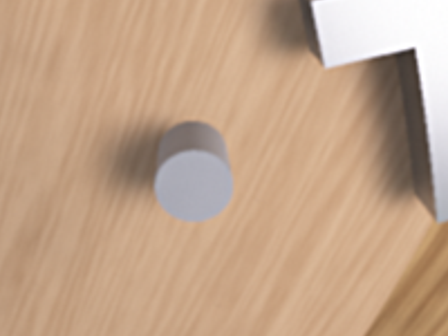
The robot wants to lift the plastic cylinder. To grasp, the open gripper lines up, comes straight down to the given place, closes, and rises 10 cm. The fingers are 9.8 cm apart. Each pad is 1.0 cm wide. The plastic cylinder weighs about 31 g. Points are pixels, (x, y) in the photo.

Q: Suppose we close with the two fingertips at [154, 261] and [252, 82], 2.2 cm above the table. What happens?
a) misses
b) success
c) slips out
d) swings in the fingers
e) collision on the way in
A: b
